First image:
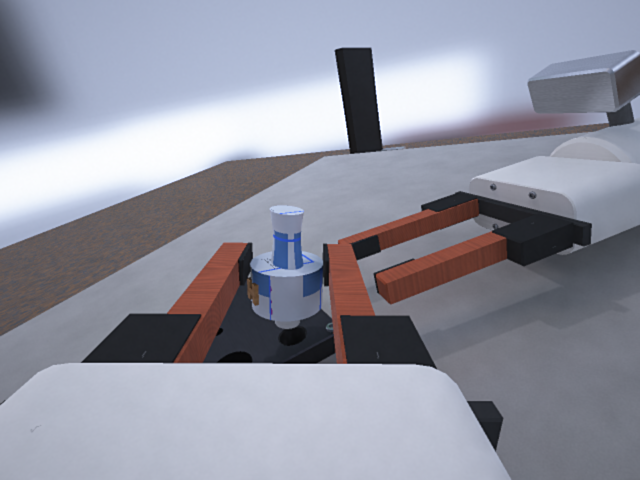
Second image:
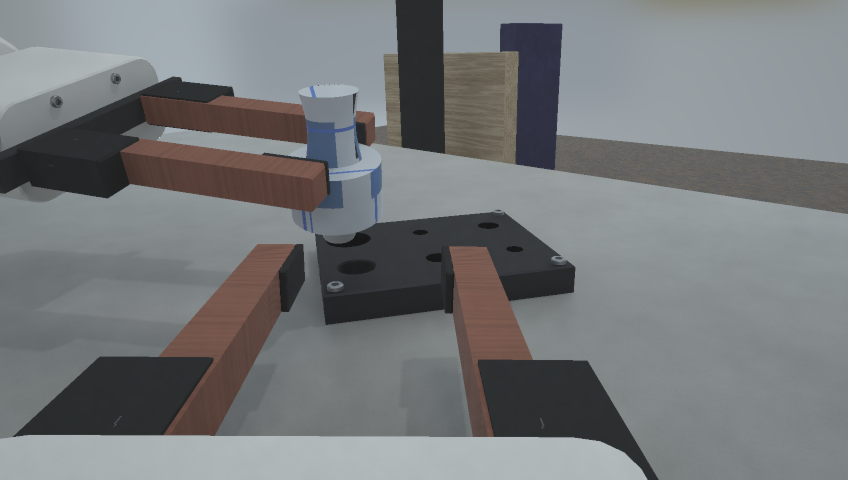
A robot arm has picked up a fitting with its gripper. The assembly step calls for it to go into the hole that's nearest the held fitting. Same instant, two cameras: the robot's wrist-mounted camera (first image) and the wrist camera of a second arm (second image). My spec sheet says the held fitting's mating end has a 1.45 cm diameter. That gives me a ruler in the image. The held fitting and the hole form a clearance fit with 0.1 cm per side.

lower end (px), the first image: [287, 322]
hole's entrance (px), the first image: [292, 335]
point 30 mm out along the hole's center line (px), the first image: [281, 294]
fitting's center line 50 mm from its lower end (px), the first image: [286, 238]
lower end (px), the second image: [339, 235]
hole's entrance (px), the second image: [356, 266]
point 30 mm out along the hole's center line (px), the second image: [351, 203]
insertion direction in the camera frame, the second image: [0.03, 0.94, 0.34]
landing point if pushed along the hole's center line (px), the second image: [342, 266]
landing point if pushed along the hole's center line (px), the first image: [293, 342]
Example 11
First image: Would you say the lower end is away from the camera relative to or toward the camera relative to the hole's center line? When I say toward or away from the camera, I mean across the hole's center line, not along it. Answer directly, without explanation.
toward
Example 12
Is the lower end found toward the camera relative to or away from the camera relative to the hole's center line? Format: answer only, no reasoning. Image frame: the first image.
toward
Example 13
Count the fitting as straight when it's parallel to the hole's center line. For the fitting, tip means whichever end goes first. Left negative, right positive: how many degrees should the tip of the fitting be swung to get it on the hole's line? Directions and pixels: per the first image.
13°
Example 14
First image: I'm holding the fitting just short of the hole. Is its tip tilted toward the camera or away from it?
Toward the camera.
